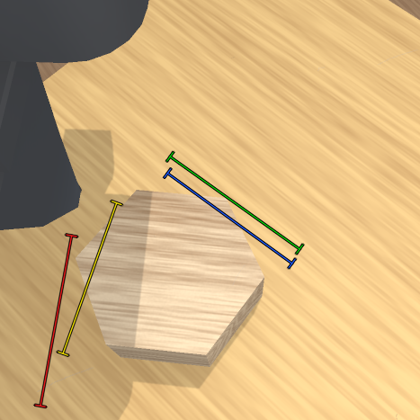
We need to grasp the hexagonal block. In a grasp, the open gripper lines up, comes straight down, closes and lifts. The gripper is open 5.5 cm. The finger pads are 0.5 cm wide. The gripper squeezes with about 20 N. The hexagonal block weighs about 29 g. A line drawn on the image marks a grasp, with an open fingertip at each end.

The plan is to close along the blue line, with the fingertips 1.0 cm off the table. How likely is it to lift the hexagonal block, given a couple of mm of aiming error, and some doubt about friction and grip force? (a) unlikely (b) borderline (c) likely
a
